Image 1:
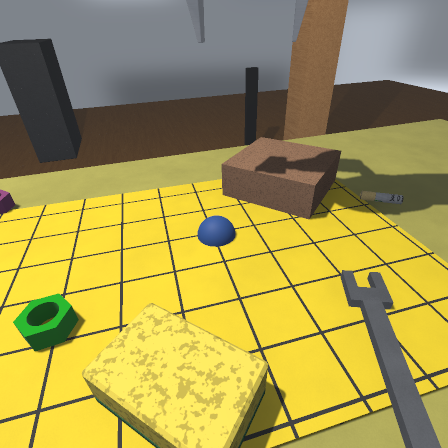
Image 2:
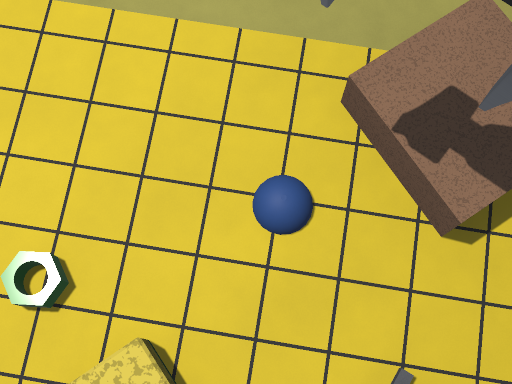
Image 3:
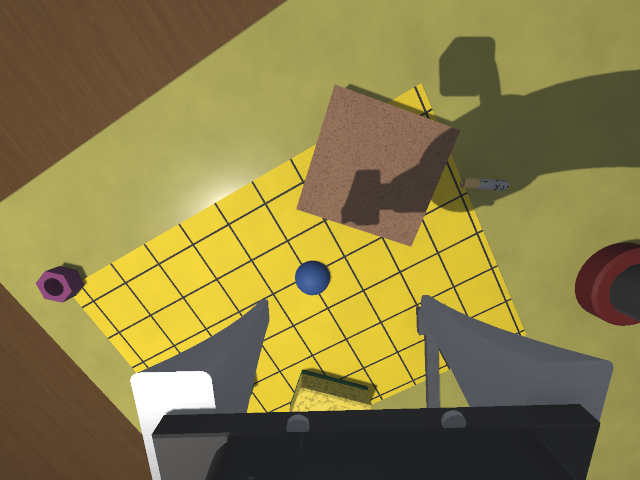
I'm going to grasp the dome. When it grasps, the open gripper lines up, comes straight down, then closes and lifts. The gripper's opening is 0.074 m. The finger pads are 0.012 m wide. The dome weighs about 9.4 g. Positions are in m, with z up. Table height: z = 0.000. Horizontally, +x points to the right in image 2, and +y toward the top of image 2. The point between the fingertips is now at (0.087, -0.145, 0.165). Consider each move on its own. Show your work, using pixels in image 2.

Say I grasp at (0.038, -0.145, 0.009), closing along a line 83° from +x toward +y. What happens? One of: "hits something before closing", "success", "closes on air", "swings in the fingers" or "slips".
Open fingertips: (271, 216) and (284, 108)
Their height above the table: 0.009 m
Way in: a finger hits the dome at (278, 215).
Answer: hits something before closing

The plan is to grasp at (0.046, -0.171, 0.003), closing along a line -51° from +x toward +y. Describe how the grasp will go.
Open fingertips: (254, 159) and (328, 245)
Their height above the table: 0.003 m
Way in: clear.
The fingers overlap it by 0.016 m from their tips.
Width at the pads: 0.038 m
Once gripped, the pads press on it about 15° from head-on.
Weight: about 9.4 g
Center of mass: (283, 202), 0.005 m horizontally from the middle of where it's gripped
The pads can hold that.
Answer: It's held firmly, and lifts cleanly.
